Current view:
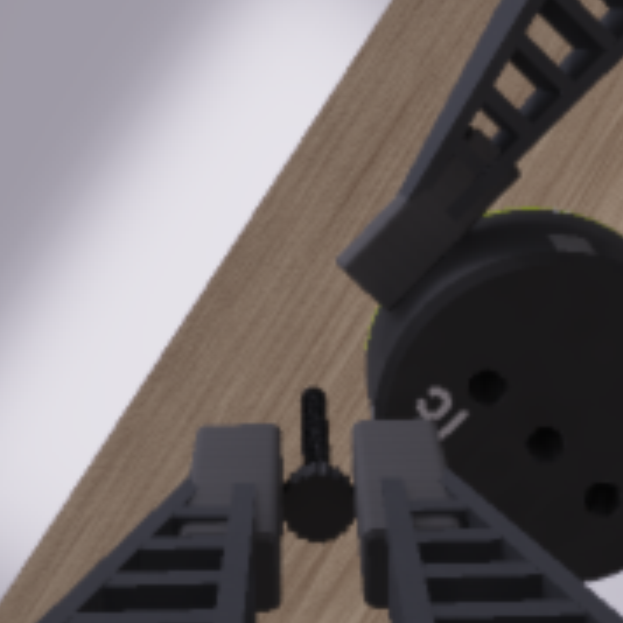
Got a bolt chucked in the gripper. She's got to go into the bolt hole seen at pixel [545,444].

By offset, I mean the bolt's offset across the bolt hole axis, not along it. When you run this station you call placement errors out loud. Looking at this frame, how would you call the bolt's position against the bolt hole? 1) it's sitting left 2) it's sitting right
1
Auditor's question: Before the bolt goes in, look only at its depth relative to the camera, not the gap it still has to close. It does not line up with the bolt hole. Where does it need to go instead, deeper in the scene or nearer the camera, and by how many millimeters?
Deeper in the scene, 16.4 mm
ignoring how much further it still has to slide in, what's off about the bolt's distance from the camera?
it's too close
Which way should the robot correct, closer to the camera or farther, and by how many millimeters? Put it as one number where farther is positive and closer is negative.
+16.4 mm
